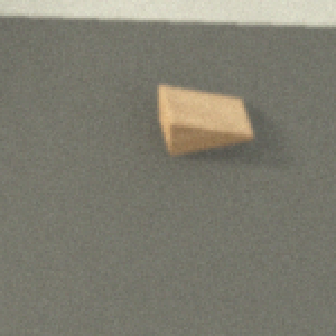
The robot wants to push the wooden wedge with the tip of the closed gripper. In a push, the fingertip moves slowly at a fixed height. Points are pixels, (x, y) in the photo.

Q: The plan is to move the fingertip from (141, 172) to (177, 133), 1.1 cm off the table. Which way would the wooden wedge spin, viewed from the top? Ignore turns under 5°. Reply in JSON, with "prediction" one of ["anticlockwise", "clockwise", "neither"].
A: {"prediction": "neither"}
